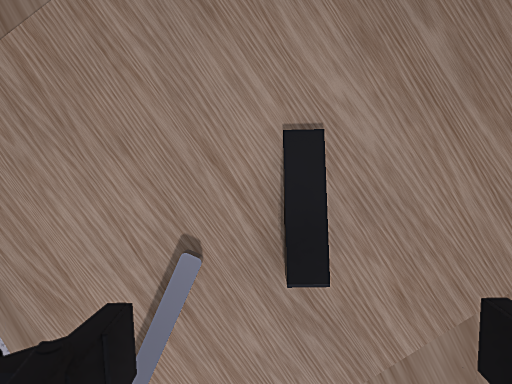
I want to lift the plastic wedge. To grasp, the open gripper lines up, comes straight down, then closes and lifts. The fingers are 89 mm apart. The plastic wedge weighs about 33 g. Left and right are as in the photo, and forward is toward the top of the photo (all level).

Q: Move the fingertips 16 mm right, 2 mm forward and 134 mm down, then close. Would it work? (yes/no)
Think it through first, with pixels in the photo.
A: Open fingertips: (233, 224) and (384, 221)
Their height above the table: 27 mm
Way in: clear.
Between the pads: nothing. They close 8 mm short of it.
Answer: no

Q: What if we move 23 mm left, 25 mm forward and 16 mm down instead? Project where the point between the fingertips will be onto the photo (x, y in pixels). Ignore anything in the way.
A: (221, 229)

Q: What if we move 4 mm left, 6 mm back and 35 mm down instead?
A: (284, 303)

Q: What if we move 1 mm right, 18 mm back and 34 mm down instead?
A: (297, 339)

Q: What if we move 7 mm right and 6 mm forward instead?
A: (334, 314)

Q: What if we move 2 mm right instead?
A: (311, 336)

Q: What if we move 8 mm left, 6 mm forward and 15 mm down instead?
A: (272, 291)

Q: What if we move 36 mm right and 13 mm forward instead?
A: (449, 288)
